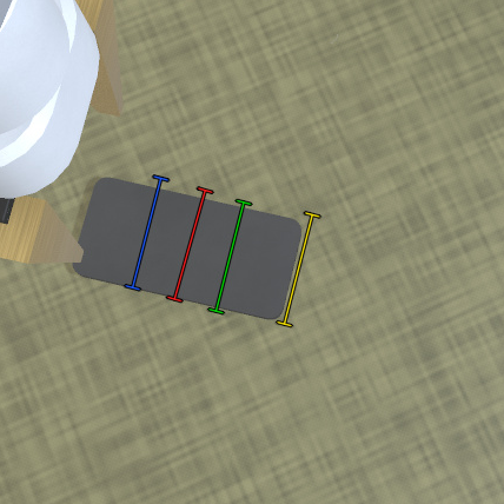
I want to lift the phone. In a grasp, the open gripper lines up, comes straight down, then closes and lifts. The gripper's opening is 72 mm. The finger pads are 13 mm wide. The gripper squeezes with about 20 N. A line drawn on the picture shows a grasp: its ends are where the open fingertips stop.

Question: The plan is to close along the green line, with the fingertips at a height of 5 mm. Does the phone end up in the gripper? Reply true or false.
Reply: true
